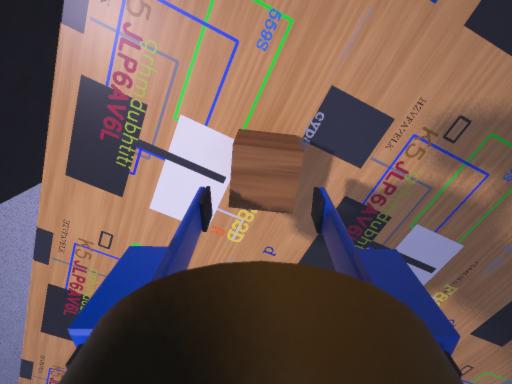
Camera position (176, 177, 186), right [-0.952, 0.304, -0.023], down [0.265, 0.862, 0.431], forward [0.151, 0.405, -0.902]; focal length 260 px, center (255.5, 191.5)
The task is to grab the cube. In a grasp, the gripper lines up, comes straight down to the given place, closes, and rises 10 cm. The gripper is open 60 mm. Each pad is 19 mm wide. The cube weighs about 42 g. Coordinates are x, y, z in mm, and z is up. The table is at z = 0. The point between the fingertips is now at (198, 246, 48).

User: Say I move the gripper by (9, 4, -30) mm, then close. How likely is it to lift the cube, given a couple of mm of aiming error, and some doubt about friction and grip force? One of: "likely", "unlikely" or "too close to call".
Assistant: too close to call

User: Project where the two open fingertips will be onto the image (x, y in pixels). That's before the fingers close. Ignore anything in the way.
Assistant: (208, 189) and (292, 189)

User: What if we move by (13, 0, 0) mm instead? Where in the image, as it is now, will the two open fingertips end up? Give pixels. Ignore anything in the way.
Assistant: (191, 206) and (290, 206)

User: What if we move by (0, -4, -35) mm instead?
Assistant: (218, 173) and (302, 173)

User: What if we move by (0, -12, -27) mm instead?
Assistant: (212, 166) and (301, 167)

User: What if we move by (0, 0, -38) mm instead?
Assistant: (220, 176) and (303, 177)

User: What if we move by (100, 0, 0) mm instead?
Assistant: (71, 239) and (161, 240)

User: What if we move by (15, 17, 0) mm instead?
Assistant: (199, 229) and (294, 230)

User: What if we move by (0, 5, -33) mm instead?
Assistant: (222, 185) and (305, 185)

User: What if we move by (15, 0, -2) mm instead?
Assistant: (189, 205) and (286, 206)
